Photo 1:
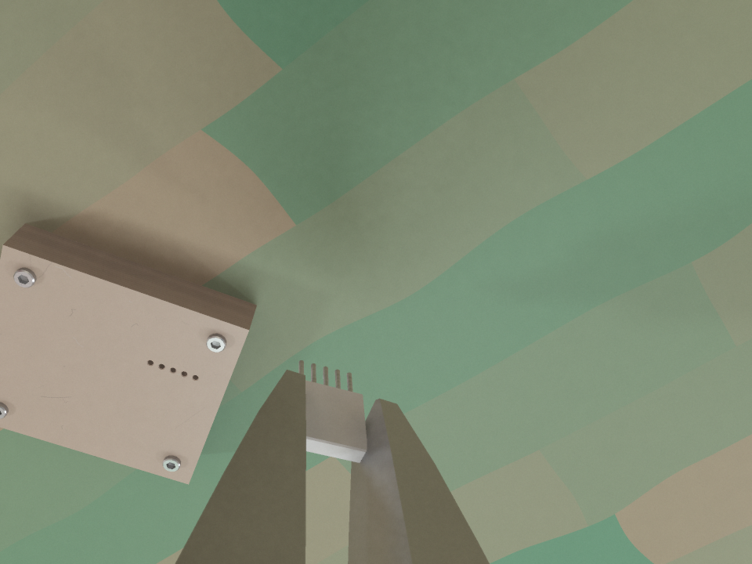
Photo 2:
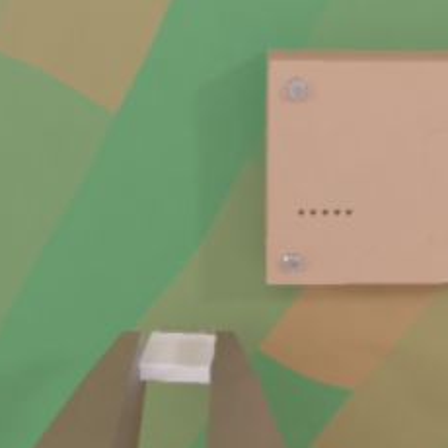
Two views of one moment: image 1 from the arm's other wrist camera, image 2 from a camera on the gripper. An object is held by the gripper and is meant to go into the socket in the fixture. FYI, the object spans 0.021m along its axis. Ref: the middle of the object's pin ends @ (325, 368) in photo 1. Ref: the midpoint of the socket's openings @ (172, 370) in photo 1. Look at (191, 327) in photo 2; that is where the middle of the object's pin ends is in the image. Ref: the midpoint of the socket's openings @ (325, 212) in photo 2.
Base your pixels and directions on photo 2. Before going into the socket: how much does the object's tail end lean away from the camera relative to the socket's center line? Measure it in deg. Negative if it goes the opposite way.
-4

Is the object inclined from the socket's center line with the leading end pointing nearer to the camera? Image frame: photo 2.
no

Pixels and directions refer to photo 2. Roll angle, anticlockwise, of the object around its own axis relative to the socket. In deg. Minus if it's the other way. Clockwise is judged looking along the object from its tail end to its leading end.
0

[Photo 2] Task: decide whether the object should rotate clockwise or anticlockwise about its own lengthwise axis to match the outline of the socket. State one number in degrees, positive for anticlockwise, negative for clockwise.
0
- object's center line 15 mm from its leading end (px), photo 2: (179, 359)
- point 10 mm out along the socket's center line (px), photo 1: (160, 399)
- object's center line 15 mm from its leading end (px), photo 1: (327, 423)
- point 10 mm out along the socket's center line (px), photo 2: (330, 230)

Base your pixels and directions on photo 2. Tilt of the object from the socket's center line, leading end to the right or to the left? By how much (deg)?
7° right

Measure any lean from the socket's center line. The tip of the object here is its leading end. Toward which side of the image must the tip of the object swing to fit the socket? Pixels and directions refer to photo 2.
Left

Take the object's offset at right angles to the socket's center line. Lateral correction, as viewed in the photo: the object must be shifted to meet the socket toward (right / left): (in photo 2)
Right

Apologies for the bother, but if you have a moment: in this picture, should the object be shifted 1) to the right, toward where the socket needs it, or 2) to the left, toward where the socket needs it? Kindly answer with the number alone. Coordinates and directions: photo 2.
1
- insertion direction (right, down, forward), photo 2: [-0.07, -0.47, 0.88]
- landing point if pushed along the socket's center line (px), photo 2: (192, 304)

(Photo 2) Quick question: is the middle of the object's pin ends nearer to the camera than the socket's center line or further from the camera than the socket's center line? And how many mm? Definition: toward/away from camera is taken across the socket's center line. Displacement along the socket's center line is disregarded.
18.5 mm further

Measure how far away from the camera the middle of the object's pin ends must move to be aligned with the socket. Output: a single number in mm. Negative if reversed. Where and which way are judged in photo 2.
-18.5
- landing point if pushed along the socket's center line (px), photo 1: (329, 338)
